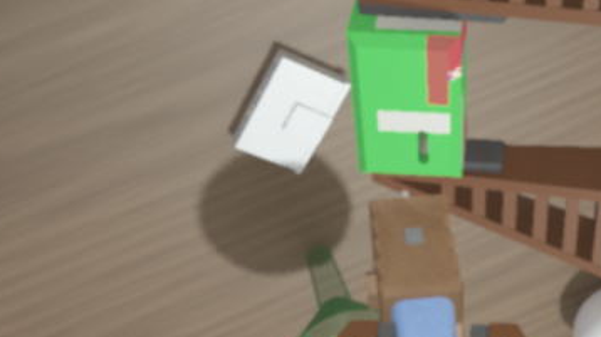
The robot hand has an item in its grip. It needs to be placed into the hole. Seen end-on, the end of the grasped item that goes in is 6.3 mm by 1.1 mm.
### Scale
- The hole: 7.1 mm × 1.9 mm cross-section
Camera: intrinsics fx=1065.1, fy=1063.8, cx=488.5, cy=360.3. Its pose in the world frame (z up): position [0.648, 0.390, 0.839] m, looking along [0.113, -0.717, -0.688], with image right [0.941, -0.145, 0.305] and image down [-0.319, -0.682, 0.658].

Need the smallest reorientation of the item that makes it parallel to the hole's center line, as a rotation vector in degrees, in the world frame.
[0, -12, 0]
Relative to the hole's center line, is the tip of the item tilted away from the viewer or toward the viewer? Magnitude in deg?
3.6° away
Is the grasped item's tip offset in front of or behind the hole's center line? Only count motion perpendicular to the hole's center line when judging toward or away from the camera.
In front
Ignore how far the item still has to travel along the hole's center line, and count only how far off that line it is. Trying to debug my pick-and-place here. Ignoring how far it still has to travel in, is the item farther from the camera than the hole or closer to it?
Closer
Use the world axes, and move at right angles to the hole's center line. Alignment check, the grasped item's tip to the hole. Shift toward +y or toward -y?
-y
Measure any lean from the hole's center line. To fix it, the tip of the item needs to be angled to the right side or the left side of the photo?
It needs to be angled to the right side.
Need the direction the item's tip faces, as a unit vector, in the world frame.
[0.17, 0.01, -0.99]
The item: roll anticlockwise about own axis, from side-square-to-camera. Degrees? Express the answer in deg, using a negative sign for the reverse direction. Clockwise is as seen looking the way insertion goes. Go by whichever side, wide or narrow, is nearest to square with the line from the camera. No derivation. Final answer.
-4.4
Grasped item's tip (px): (405, 203)
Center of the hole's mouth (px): (423, 147)
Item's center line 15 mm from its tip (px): (414, 266)
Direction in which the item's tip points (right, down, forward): [-0.14, -0.71, 0.69]
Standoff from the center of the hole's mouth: 28.5 mm
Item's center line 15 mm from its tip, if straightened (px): (393, 268)
